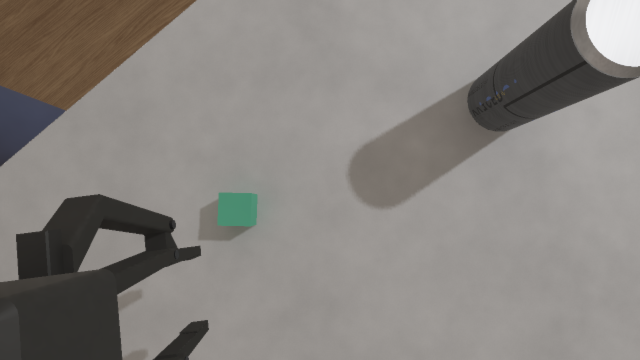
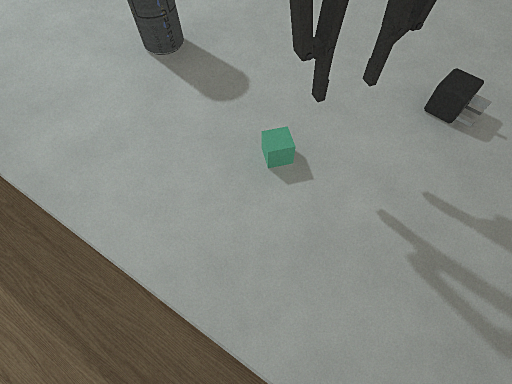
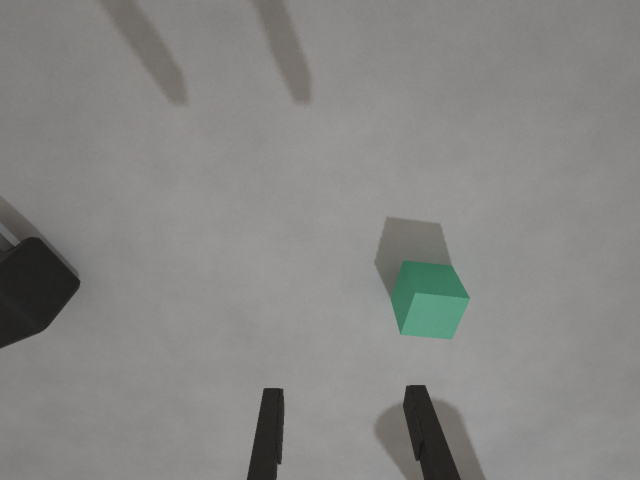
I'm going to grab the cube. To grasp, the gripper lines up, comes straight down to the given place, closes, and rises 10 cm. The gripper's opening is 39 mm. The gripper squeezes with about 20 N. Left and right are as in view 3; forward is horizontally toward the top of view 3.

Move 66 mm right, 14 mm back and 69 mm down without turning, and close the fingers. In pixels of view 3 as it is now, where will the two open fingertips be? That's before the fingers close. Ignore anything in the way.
(426, 294) and (503, 293)

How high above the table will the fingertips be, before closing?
11 mm

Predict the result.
A finger hits the cube on the way in.

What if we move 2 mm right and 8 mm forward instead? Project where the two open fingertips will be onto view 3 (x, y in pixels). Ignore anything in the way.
(287, 382) and (411, 379)

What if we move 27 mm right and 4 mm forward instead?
(368, 388) and (489, 385)
